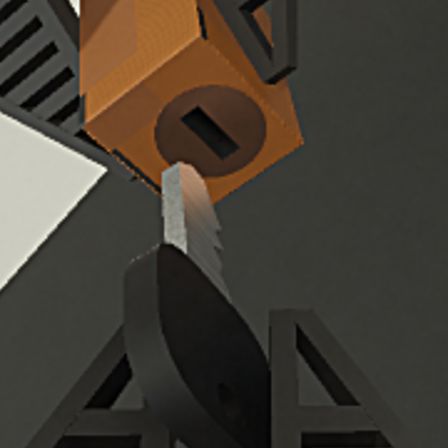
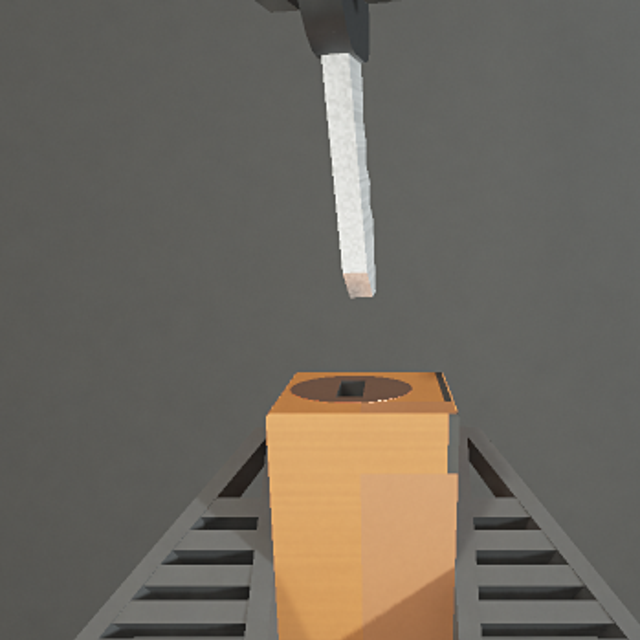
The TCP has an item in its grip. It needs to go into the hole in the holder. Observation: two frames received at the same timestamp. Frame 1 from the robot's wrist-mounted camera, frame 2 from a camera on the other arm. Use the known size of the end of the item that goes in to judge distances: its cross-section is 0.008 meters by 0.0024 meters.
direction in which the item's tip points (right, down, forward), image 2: [0.07, 0.91, 0.40]
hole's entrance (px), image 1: (210,133)

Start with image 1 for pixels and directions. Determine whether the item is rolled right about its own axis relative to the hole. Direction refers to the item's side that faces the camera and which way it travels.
yes

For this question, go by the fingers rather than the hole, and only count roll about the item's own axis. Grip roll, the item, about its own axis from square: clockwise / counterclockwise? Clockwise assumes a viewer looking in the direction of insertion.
counterclockwise

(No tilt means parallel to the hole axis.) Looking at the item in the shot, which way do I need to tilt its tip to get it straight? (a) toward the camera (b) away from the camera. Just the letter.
a
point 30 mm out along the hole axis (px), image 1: (238,310)

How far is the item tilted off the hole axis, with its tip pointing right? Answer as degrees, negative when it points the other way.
0
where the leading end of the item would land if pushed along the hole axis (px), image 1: (182,123)
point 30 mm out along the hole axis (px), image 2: (346,98)
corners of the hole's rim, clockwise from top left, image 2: (341,380), (365,380), (362,397), (335,397)
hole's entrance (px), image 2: (351,388)
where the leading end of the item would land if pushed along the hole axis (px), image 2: (364,395)

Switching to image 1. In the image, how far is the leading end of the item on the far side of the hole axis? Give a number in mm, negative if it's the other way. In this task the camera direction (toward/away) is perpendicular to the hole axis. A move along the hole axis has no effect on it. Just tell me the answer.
-2.1
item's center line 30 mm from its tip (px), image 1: (207,356)
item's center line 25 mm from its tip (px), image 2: (338,13)
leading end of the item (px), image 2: (363,294)
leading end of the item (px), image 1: (189,179)
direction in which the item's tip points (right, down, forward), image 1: [-0.11, -0.64, 0.76]
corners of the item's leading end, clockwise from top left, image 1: (174,176), (192,166), (203,181), (186,191)

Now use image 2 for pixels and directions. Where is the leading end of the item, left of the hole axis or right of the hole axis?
right

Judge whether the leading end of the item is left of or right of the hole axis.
right
